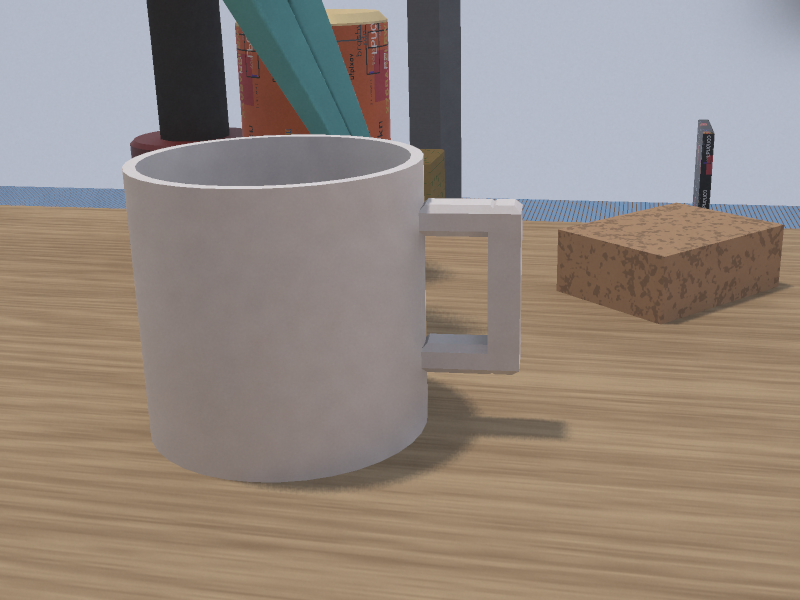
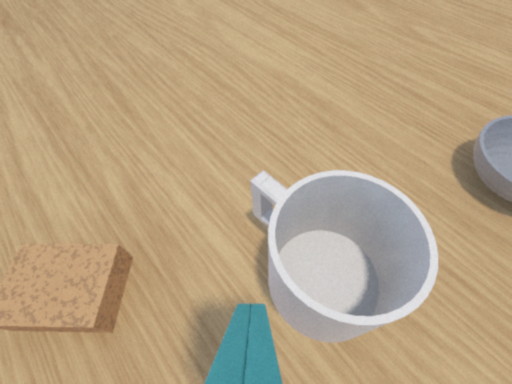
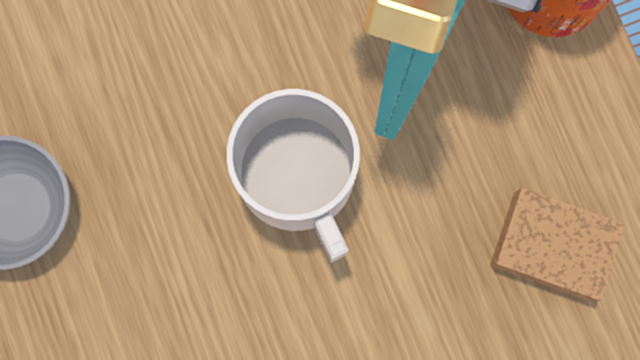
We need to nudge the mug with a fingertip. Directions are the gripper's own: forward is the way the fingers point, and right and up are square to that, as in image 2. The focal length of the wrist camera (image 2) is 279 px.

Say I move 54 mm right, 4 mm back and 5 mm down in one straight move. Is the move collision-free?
No

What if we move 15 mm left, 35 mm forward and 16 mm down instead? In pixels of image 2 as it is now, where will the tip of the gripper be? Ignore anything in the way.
(230, 300)

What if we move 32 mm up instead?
(250, 247)

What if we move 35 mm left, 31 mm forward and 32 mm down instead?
(199, 327)

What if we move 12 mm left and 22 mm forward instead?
(232, 287)
